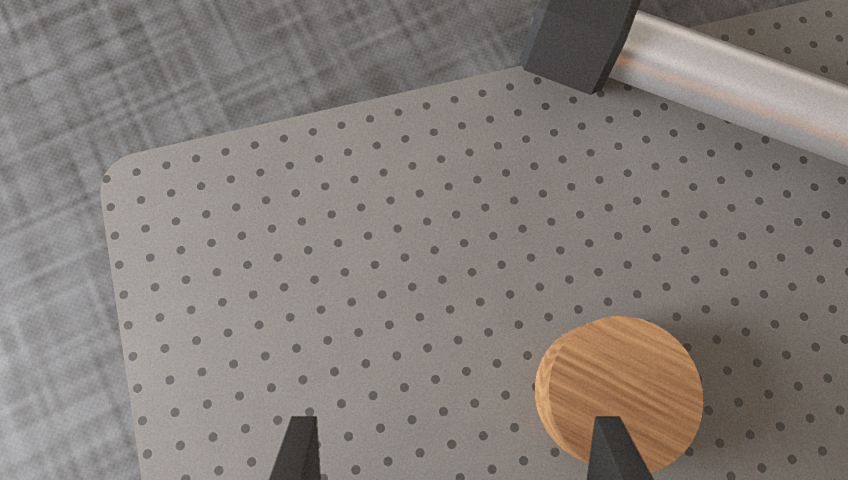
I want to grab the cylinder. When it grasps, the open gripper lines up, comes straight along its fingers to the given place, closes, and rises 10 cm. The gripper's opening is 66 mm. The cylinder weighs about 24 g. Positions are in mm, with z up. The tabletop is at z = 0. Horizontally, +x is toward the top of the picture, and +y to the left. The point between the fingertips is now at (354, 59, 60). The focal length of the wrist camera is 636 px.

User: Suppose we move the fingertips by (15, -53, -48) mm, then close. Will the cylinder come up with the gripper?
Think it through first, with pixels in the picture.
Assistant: Open fingertips: (507, 387) and (711, 387)
Their height above the table: 11 mm
Way in: clear.
The fingers overlap it by 22 mm from their tips.
Width at the pads: 46 mm
Once gripped, the pads press on it head-on.
Weight: about 24 g
Center of mass: (614, 393)
The pads can hold that.
Answer: Yes
